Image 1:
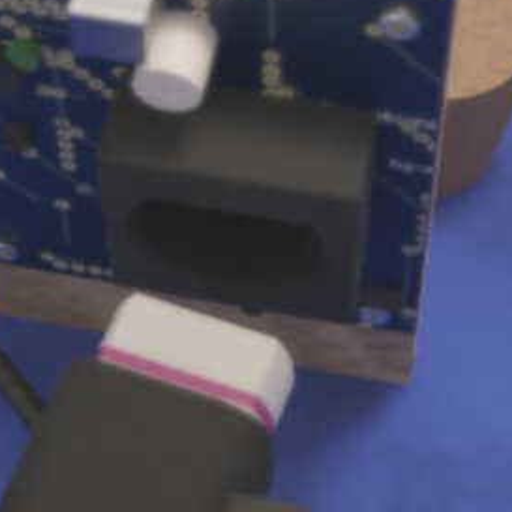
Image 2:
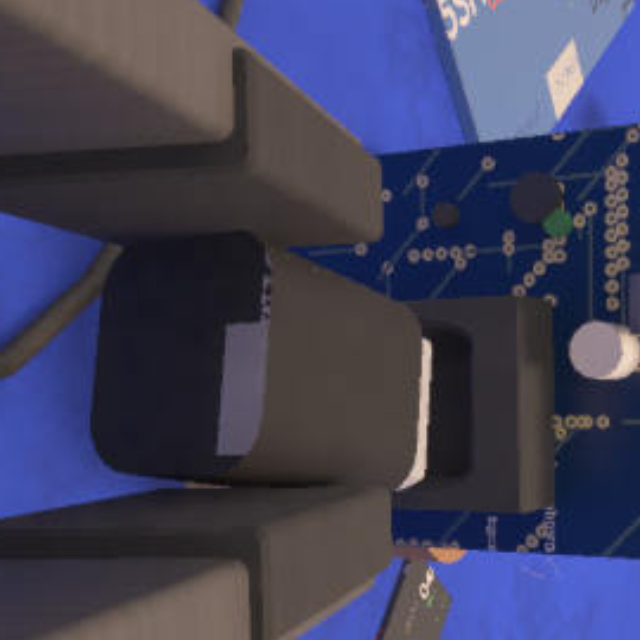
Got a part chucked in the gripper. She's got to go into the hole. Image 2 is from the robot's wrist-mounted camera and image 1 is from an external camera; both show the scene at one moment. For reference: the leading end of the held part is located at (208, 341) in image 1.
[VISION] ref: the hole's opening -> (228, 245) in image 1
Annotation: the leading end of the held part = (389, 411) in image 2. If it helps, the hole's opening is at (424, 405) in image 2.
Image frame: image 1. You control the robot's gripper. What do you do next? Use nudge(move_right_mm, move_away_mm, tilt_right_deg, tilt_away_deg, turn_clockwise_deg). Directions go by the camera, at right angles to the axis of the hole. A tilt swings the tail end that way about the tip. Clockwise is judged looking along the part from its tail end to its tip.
nudge(-0.3, 2.3, 9, -1, 1)
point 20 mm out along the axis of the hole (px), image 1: (189, 403)
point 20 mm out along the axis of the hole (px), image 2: (345, 407)
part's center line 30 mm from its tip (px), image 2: (240, 369)
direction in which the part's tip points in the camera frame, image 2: [0.42, 0.13, 0.90]
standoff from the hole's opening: 13 mm
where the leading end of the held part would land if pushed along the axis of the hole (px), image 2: (438, 409)
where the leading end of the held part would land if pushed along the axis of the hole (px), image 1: (233, 236)
